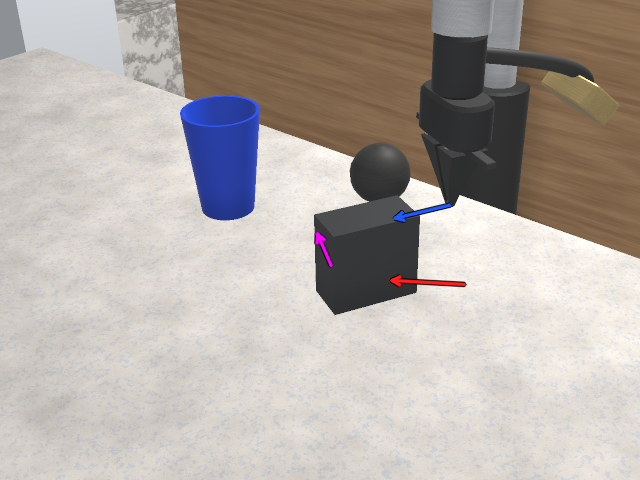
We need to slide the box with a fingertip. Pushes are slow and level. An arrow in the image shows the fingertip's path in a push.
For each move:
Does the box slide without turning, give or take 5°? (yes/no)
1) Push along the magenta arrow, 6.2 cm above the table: no
